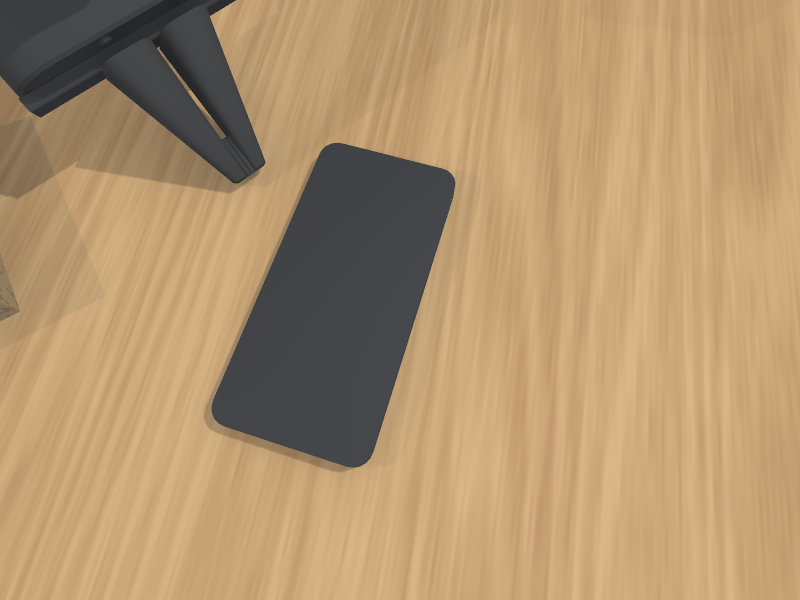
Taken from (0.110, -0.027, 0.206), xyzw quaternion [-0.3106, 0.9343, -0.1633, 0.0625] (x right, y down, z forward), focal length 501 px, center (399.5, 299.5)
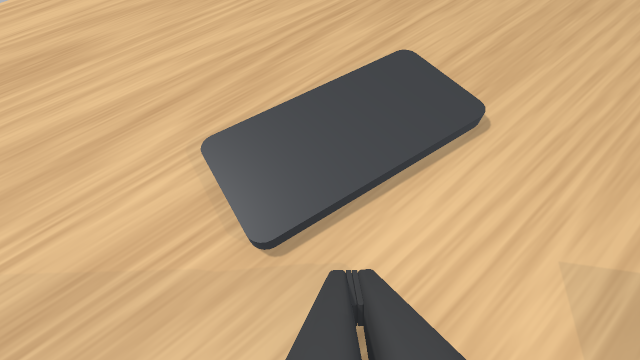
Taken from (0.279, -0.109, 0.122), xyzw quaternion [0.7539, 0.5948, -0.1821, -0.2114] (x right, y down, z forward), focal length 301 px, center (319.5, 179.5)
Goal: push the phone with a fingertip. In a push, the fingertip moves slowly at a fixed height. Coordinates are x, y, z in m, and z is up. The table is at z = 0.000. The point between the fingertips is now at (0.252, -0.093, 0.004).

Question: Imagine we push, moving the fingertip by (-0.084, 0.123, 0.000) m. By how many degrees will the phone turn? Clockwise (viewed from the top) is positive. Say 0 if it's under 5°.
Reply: 0

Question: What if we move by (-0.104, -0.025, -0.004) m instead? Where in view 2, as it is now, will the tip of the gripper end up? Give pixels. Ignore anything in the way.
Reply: (256, 109)
